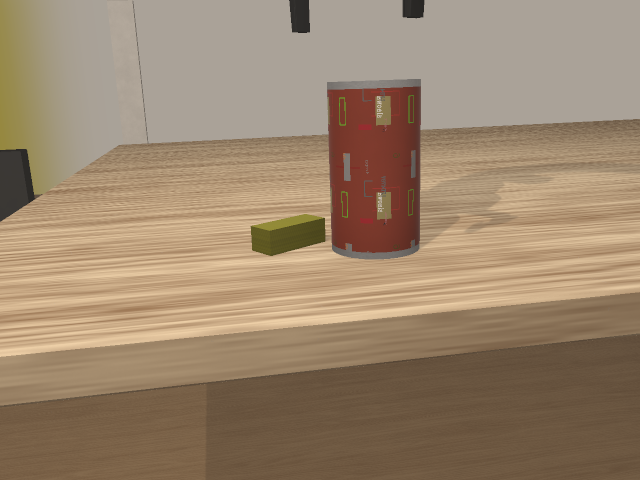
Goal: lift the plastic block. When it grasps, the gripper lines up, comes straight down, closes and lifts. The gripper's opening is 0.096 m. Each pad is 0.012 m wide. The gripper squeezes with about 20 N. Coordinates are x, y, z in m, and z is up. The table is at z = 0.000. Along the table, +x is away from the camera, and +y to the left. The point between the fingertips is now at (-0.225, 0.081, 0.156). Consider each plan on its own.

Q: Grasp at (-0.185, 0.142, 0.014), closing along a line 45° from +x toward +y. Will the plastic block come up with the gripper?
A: Yes.

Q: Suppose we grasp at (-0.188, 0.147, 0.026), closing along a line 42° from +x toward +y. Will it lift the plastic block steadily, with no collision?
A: No

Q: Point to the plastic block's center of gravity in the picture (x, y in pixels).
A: (289, 233)
